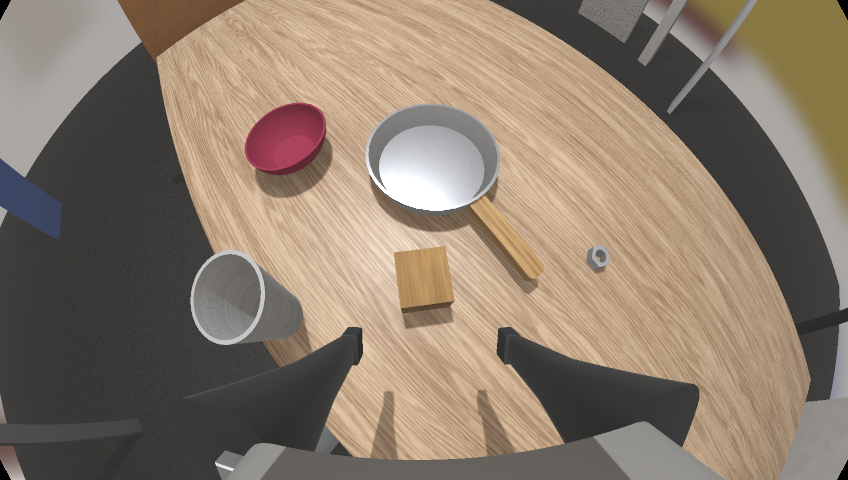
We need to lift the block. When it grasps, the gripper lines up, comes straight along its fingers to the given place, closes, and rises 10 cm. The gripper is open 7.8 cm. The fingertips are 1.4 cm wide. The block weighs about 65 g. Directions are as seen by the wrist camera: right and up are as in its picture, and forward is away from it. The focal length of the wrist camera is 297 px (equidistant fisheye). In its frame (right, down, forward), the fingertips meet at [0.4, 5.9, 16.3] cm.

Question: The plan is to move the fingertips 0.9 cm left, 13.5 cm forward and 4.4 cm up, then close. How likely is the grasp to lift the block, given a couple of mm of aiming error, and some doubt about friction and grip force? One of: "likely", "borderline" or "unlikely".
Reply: likely

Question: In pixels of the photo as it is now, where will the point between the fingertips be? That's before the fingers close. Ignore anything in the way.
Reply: [419, 254]
